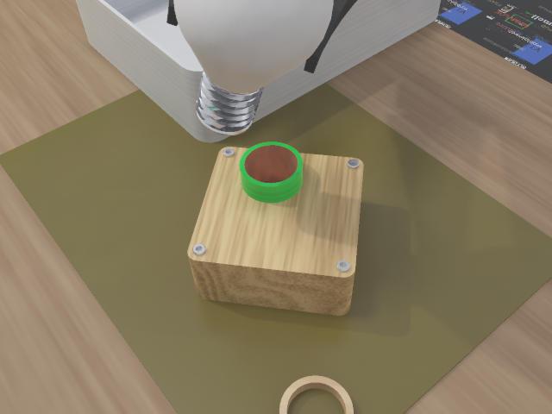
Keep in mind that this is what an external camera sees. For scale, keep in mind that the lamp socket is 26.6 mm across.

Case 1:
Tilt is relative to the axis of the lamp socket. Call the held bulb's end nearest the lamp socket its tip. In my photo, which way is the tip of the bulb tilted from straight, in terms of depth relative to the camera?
Away from the camera

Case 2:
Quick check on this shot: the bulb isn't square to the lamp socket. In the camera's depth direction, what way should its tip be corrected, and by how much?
Toward the camera, 6°

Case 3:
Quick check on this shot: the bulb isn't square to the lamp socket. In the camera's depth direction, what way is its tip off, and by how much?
Away from the camera, 6°

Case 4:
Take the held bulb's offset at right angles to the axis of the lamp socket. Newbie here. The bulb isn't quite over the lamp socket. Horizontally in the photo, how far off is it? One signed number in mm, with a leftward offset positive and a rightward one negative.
+20 mm

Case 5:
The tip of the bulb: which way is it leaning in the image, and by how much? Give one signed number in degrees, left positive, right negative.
15°

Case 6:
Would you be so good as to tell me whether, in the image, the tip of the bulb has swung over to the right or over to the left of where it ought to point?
It has swung 15° over to the left.

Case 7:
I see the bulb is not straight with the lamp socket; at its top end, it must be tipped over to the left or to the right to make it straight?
It must be tipped to the left.

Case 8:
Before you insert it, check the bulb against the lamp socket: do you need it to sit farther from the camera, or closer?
Farther

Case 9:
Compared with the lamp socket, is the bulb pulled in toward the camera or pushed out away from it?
Pulled in
